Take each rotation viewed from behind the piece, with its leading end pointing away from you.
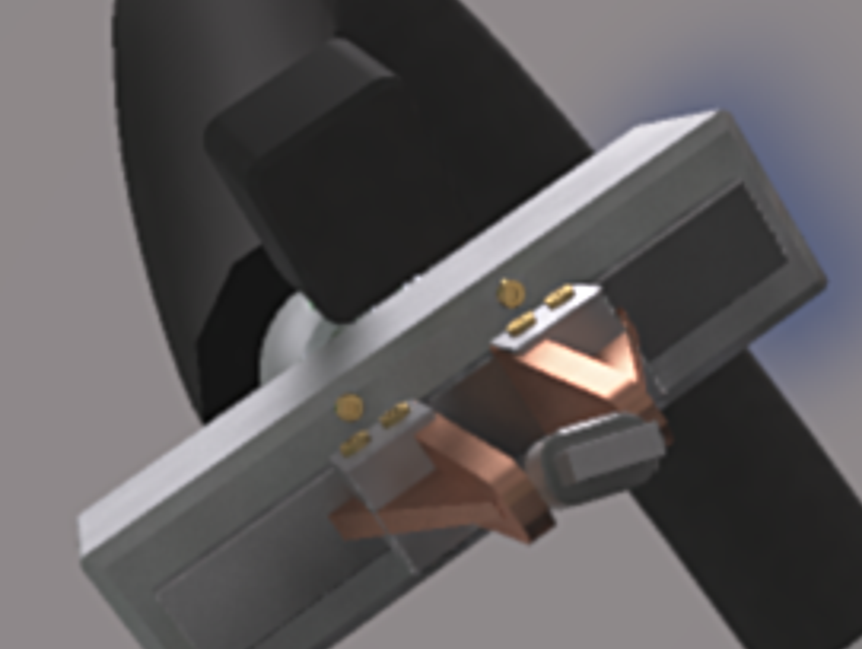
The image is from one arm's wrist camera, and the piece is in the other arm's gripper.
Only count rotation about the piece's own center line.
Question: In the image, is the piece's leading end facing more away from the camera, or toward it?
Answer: Toward

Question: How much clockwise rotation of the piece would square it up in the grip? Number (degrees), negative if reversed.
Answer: 18
